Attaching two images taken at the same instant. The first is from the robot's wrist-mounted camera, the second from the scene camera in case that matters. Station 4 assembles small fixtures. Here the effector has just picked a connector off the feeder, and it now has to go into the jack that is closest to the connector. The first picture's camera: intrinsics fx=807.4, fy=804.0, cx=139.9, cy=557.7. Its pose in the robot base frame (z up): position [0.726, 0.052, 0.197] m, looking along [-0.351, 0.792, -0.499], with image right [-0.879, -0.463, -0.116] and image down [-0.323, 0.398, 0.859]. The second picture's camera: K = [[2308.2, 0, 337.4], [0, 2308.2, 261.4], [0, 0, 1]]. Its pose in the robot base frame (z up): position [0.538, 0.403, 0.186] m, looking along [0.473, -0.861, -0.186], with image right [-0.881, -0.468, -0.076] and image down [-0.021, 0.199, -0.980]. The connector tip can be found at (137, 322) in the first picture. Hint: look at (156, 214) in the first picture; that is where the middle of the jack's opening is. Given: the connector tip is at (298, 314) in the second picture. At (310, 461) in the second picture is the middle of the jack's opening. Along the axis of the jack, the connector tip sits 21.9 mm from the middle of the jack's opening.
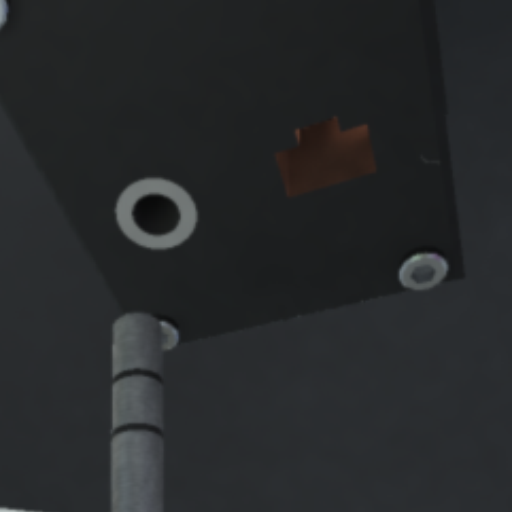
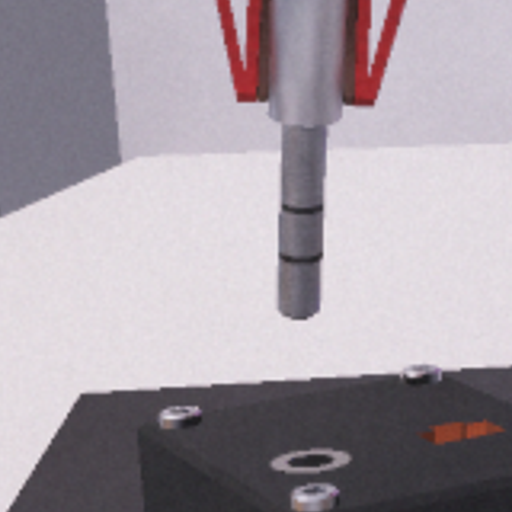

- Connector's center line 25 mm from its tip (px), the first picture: (137, 497)
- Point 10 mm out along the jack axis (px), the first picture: (148, 261)
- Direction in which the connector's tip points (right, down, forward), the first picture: [0.00, -0.95, 0.32]
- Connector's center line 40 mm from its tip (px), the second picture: (307, 45)
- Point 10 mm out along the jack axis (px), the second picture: (305, 394)
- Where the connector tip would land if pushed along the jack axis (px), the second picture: (310, 461)
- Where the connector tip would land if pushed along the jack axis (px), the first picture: (155, 214)

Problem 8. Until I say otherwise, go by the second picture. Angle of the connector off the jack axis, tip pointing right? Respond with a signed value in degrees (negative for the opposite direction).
-6

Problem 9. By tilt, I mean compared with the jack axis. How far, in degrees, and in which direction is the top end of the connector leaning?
6° to the right

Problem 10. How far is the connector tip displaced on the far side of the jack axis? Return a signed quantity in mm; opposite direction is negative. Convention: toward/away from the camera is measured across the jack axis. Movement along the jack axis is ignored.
+0.1

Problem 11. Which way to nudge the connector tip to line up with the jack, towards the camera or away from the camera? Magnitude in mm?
Towards, 0.1 mm

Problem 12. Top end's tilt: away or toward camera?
toward

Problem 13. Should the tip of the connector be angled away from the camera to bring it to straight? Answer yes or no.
no
